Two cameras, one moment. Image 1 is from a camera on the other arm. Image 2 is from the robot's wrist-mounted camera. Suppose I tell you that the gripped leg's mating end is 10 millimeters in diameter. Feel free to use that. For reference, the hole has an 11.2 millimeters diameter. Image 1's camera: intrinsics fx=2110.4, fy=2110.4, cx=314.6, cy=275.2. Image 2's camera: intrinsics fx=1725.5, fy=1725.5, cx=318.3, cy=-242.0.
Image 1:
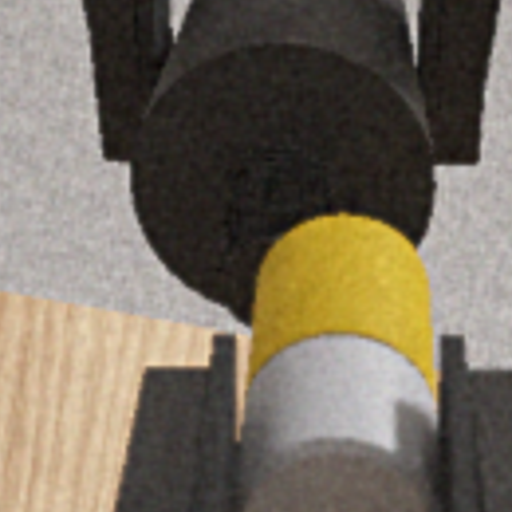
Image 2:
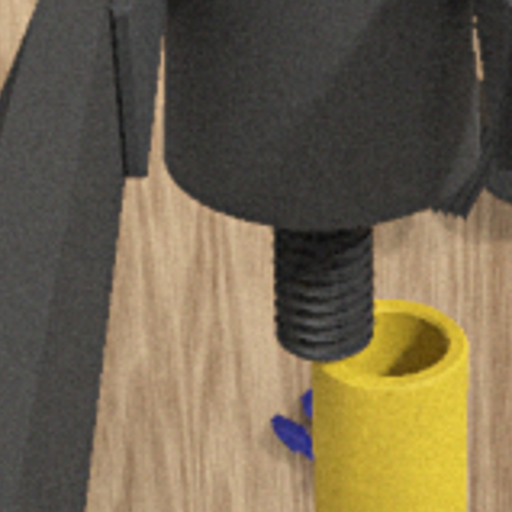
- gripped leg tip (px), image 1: (273, 288)
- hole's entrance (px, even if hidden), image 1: (343, 292)
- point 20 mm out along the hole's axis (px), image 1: (346, 198)
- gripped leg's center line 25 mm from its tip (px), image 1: (284, 166)
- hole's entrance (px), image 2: (389, 340)
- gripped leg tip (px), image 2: (324, 333)
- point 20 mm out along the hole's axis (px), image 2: (387, 153)
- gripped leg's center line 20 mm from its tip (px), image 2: (321, 149)
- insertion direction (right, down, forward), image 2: [0.02, 0.97, 0.25]
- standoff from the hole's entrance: 1 mm
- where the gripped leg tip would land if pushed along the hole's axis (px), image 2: (325, 340)
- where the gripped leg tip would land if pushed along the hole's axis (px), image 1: (272, 292)

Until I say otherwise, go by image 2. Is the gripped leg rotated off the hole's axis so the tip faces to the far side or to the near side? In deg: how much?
far side, 2°

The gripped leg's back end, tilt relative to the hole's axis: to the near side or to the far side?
near side
